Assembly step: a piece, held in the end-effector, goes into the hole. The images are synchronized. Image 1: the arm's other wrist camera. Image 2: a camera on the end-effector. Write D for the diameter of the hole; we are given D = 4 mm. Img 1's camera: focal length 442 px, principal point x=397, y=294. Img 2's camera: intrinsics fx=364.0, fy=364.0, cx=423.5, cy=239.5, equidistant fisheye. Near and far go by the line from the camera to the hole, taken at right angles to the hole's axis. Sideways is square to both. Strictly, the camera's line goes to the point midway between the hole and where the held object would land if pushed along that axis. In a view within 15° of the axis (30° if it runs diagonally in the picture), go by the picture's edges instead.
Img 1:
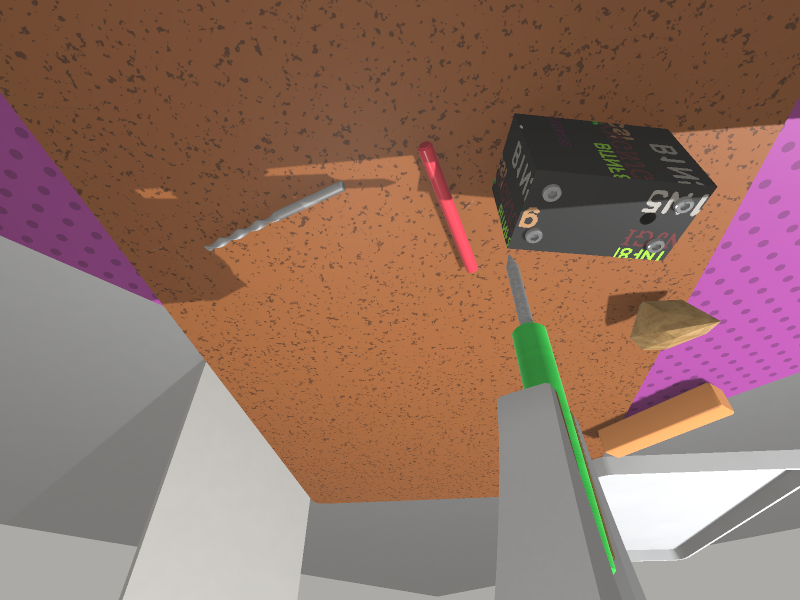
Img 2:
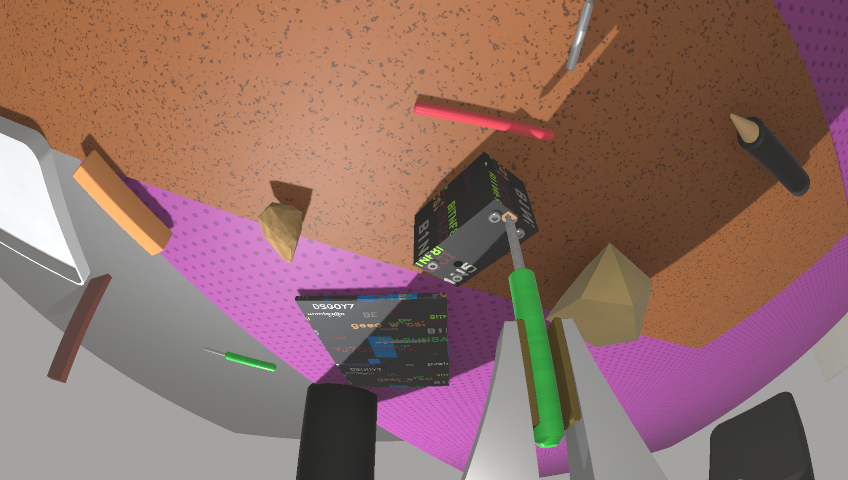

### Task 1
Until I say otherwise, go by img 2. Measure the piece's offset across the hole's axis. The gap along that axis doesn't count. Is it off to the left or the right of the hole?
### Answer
right
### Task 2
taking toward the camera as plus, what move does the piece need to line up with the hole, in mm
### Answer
-29.6 mm
